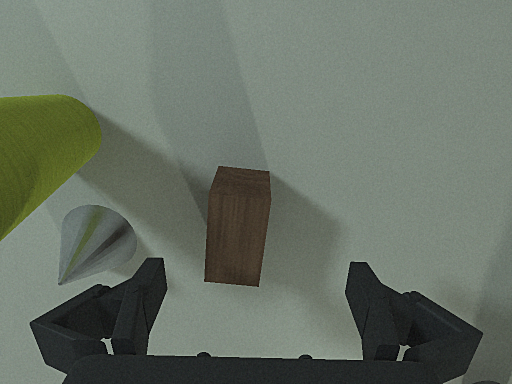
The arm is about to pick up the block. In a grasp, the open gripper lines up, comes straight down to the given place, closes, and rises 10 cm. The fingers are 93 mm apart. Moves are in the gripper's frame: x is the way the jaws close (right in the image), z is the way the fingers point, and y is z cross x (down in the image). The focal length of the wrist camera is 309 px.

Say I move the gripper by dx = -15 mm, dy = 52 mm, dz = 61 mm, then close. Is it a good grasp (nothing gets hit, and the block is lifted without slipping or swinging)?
No

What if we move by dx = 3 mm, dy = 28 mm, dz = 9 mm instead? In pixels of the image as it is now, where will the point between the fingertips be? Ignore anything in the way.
(261, 304)

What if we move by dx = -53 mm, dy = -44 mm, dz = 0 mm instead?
(139, 196)

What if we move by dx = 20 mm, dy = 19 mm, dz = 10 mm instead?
(291, 291)

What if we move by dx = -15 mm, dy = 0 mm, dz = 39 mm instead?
(233, 234)

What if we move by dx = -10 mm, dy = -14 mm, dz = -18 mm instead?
(234, 276)

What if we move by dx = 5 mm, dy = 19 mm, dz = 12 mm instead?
(265, 288)

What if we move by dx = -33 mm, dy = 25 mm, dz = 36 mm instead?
(206, 268)

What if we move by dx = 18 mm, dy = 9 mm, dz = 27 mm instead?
(286, 257)
